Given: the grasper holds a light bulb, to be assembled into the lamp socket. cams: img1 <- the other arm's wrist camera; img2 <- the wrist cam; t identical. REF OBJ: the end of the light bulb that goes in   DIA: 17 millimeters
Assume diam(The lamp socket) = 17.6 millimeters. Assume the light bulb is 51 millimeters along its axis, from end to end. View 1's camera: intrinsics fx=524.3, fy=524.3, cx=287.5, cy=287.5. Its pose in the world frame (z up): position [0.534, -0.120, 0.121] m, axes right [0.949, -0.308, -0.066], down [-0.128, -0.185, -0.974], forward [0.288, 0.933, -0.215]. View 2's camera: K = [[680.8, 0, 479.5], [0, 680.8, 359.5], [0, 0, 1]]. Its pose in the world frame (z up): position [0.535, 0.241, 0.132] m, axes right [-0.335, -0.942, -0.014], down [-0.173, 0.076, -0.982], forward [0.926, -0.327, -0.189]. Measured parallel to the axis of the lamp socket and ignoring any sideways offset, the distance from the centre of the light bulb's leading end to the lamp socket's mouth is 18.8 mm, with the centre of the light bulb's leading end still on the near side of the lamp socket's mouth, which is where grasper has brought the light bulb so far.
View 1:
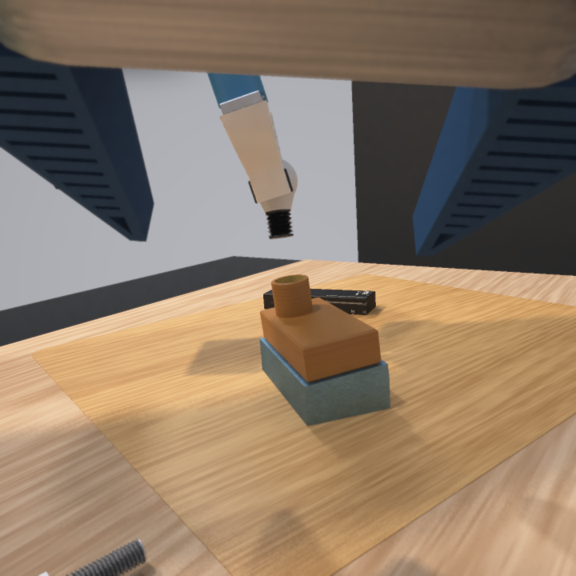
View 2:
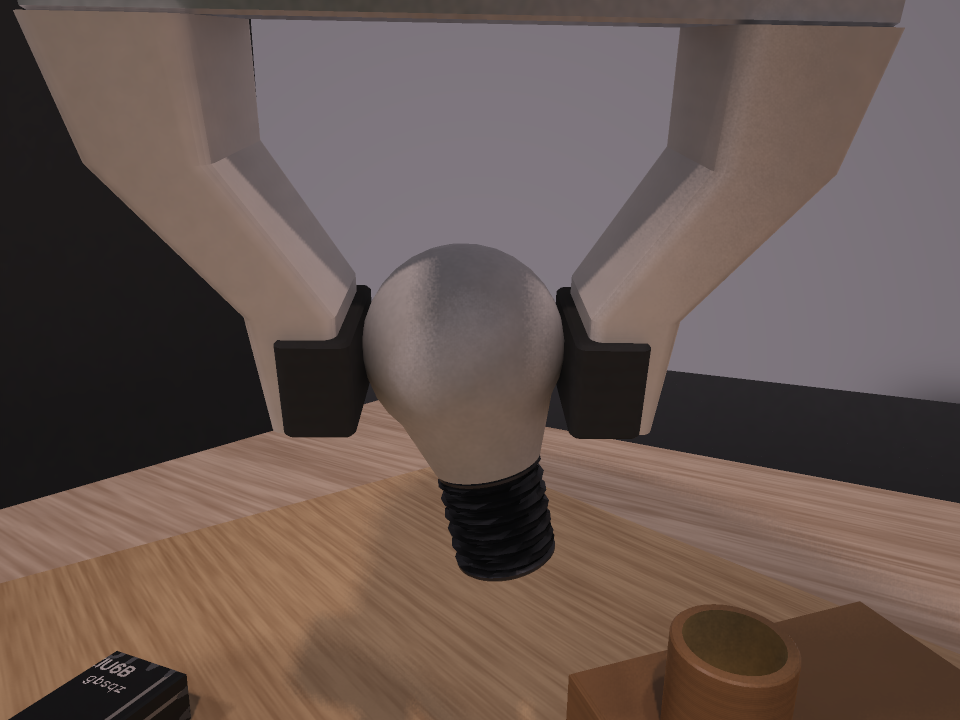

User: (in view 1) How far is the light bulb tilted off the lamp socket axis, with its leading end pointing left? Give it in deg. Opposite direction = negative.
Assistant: +1

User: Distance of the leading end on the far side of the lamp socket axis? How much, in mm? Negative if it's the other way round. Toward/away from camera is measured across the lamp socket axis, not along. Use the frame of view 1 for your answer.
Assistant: +40.9

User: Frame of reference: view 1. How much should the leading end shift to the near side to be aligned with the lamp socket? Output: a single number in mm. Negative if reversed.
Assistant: +40.9

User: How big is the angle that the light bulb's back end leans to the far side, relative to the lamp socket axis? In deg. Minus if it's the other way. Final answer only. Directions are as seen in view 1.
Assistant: +12

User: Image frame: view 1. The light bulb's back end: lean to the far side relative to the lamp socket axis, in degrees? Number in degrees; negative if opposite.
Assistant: +12

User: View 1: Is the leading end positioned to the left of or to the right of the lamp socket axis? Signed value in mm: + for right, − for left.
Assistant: -1.2

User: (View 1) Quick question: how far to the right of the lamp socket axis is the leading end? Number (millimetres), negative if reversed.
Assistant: -1.2
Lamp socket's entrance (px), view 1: (289, 279)
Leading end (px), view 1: (281, 237)
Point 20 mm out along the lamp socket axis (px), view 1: (284, 245)
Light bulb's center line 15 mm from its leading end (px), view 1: (278, 214)
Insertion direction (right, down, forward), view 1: [0.14, 0.96, 0.24]
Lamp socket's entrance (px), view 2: (733, 640)
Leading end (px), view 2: (506, 553)
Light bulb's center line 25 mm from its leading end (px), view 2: (477, 412)
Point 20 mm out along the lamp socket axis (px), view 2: (747, 539)
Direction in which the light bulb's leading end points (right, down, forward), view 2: [0.19, 0.95, 0.25]
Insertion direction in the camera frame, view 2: [-0.01, 0.96, 0.26]
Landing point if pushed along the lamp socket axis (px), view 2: (503, 651)
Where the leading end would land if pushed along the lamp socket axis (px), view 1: (285, 265)
